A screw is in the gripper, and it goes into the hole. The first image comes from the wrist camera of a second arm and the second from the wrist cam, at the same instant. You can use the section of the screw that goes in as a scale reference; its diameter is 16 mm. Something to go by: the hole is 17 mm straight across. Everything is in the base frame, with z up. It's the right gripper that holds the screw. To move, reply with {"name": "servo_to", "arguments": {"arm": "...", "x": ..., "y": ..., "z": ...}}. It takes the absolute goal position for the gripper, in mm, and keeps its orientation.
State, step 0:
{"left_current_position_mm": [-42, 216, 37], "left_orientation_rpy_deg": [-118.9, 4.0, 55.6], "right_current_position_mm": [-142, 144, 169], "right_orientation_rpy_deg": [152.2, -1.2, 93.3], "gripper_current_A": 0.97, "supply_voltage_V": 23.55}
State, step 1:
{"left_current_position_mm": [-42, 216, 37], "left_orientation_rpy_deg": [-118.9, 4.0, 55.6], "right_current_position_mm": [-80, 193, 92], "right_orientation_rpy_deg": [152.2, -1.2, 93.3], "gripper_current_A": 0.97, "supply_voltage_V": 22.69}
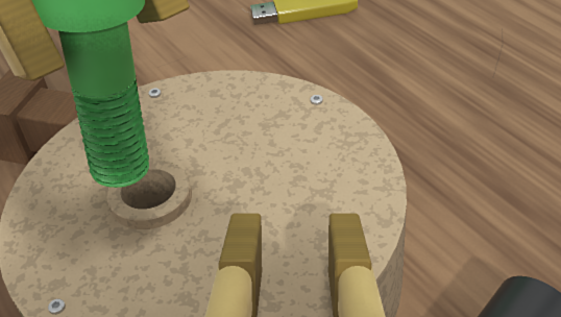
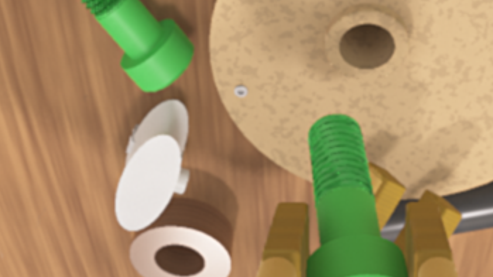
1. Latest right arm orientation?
[152.2, -1.2, 93.3]

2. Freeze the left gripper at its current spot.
{"name": "servo_to", "arguments": {"arm": "left", "x": -42, "y": 216, "z": 37}}

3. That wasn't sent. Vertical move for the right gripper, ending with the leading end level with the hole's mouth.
{"name": "servo_to", "arguments": {"arm": "right", "x": -80, "y": 193, "z": 68}}
